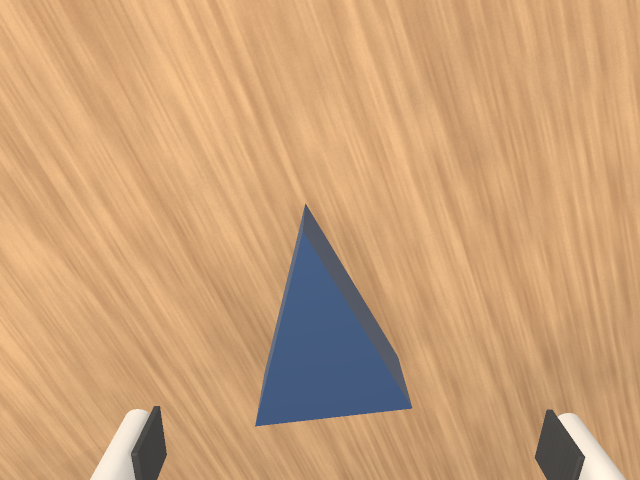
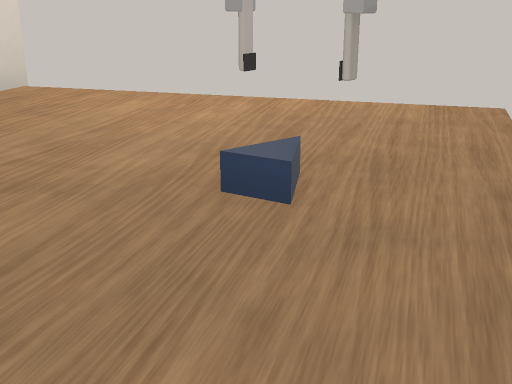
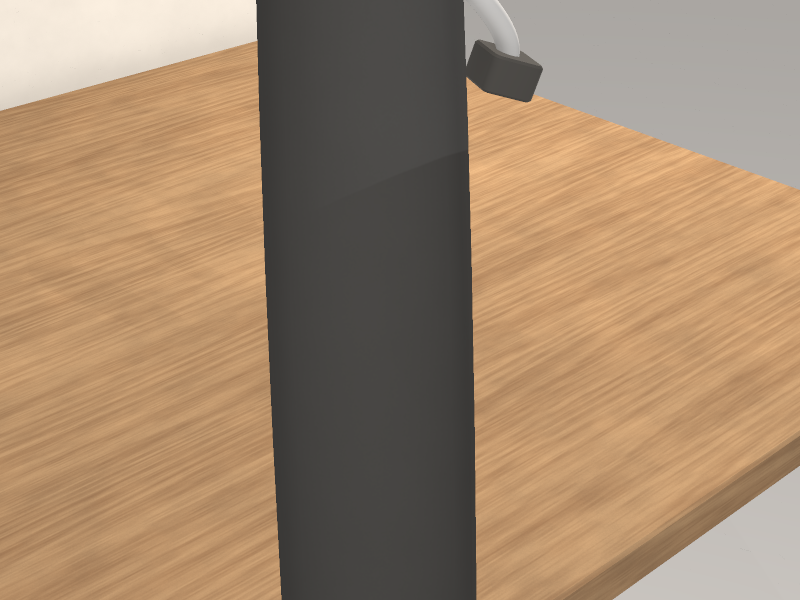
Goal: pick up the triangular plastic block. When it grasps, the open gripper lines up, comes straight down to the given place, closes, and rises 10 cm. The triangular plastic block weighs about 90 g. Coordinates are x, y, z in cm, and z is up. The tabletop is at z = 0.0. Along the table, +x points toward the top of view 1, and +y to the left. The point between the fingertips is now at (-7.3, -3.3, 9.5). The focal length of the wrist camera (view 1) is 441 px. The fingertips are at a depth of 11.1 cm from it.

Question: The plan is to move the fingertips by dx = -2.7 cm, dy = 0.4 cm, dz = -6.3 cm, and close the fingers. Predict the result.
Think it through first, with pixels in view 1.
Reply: Open fingertips: (212, 364) and (444, 366)
Their height above the table: 3.2 cm
Way in: clear.
The fingers overlap it by 0.4 cm from their tips.
Width at the pads: 5.3 cm
Once gripped, the pads press on it about 20° from head-on.
Weight: about 90 g
Center of mass: (323, 337), 0.5 cm horizontally from the middle of where it's gripped
The pads can hold that.
Answer: It's held firmly, and lifts cleanly.
